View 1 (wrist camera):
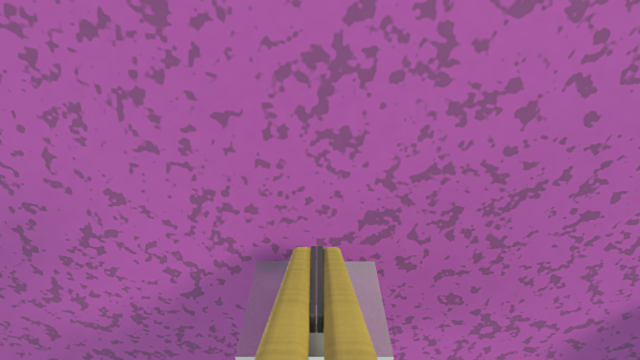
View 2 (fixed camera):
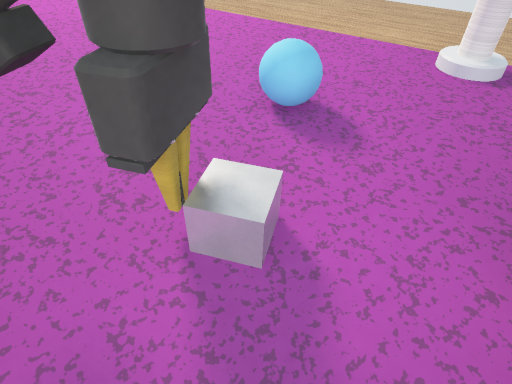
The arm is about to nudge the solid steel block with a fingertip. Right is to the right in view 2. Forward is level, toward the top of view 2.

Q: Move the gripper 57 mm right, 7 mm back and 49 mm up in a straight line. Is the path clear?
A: No
